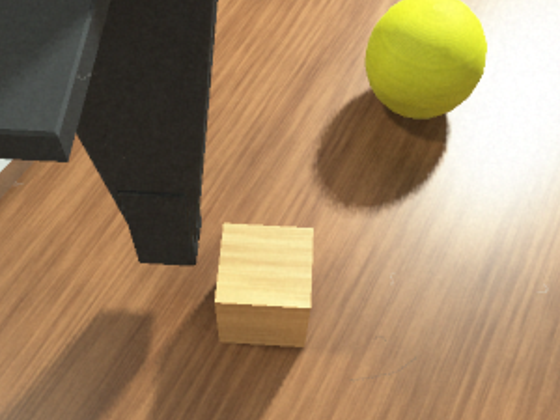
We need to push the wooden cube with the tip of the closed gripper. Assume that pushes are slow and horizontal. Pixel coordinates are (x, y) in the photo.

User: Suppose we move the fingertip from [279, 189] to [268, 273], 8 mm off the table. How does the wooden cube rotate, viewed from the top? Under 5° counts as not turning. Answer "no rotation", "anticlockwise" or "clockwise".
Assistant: no rotation
